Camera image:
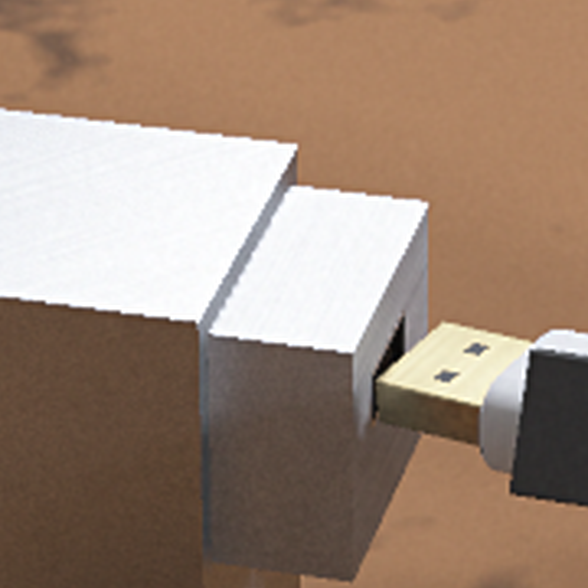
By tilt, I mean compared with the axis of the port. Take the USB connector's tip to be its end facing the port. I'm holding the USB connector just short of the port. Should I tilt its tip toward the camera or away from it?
Toward the camera.
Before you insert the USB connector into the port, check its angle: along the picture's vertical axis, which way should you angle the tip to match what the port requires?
Down
